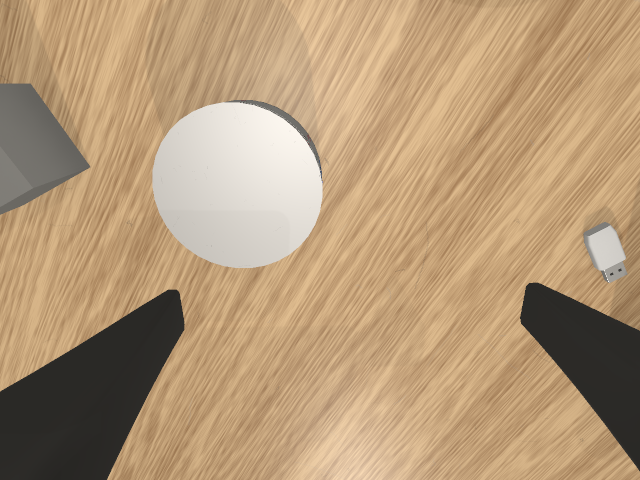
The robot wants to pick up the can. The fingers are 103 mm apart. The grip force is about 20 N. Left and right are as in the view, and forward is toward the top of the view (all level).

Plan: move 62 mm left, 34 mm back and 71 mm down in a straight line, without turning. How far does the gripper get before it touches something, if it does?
All the way
